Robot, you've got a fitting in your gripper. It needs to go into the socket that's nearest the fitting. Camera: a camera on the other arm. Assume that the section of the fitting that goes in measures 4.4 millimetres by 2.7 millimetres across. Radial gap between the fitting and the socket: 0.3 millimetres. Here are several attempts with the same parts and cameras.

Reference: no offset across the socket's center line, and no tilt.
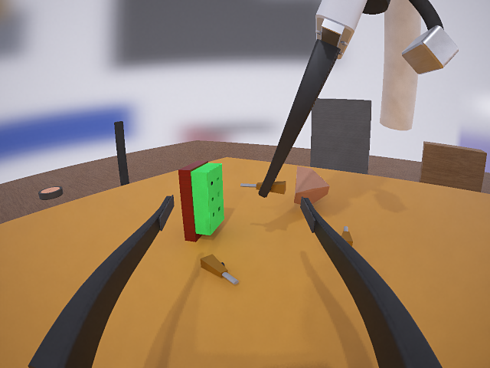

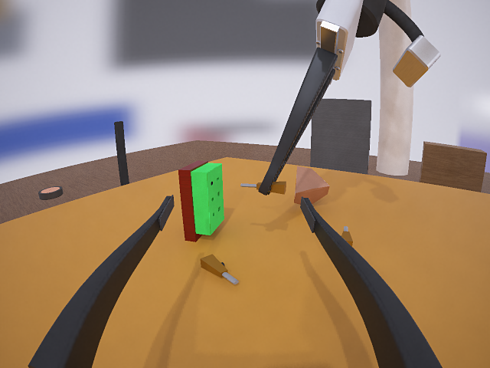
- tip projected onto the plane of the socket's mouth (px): [211, 183]

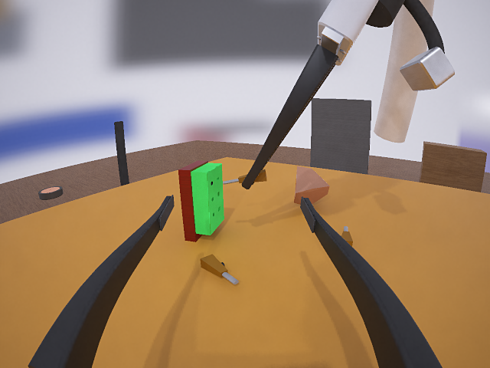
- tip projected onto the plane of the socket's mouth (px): [212, 182]

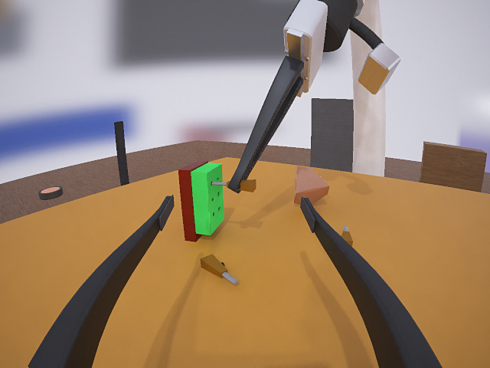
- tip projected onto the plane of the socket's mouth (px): [211, 183]

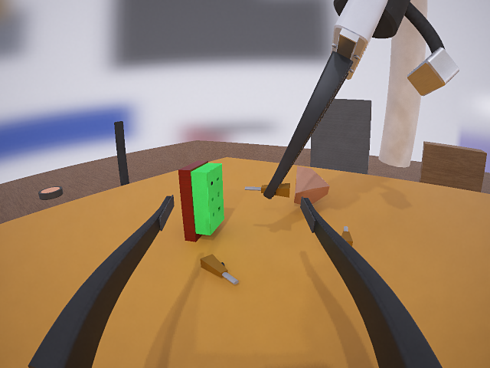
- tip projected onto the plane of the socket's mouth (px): [211, 186]
